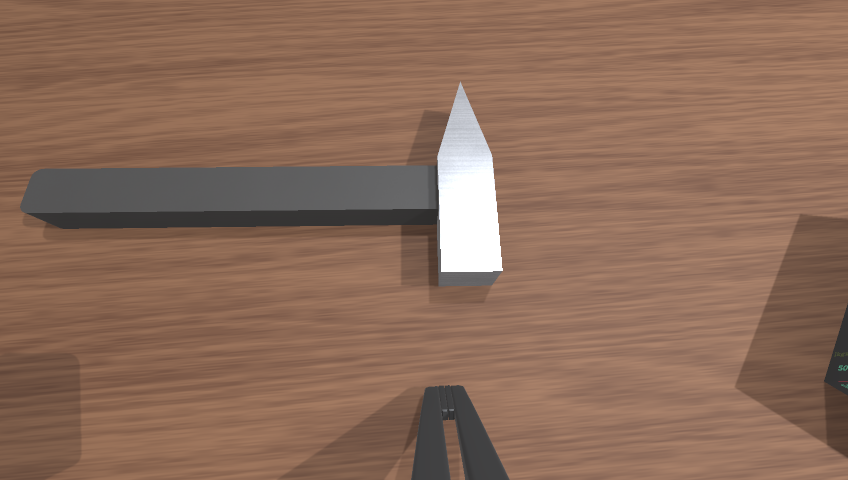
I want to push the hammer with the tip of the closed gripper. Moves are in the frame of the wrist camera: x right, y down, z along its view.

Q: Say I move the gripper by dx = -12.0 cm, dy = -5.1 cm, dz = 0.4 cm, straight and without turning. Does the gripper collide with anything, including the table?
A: No.

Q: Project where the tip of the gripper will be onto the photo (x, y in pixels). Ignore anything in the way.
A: (153, 263)

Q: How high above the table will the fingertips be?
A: 2.1 cm

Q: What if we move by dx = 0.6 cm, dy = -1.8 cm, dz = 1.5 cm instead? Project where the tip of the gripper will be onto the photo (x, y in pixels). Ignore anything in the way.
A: (456, 336)
